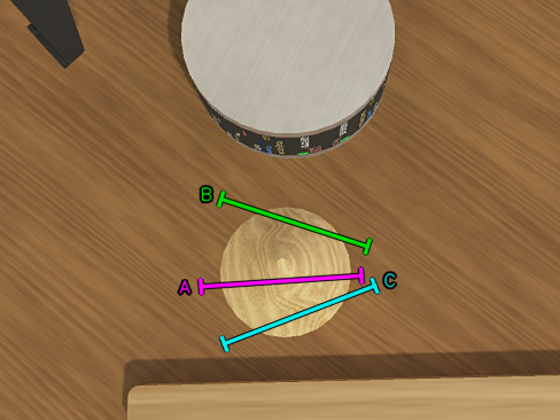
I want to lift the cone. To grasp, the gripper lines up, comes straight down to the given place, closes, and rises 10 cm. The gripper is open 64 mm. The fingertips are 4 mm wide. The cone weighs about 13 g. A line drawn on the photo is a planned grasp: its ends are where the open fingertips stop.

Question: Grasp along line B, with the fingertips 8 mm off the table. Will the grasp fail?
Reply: Yes.
